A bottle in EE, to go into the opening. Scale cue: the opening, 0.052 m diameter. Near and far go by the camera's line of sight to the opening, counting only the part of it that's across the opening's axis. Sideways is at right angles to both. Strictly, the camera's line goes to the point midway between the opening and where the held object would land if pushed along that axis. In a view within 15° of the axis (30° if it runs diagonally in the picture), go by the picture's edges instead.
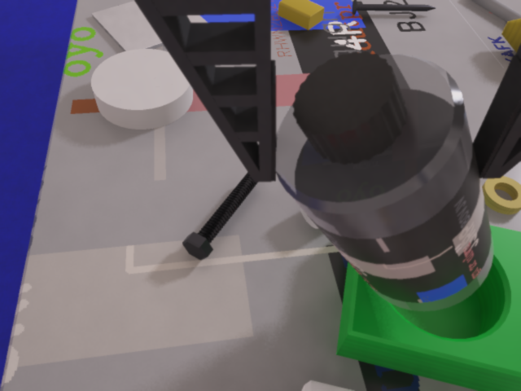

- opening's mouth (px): (441, 275)
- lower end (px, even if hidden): (422, 249)
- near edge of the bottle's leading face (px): (396, 301)
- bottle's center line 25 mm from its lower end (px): (407, 221)
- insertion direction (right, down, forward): [-0.05, 0.62, 0.79]
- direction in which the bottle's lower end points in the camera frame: [0.47, 0.48, 0.74]
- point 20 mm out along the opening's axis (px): (461, 249)
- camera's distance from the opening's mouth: 19.8 cm
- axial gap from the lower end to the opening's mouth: 13 mm
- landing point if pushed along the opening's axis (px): (411, 266)
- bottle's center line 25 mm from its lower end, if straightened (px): (447, 212)
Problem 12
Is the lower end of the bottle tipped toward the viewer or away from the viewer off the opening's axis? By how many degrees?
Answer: 25° away
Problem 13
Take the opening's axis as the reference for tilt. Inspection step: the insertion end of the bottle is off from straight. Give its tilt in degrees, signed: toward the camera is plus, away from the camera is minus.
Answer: -25°
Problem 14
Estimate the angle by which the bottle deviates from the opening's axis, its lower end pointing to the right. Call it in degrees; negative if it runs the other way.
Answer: 20
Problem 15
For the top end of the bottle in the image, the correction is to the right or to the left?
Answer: right
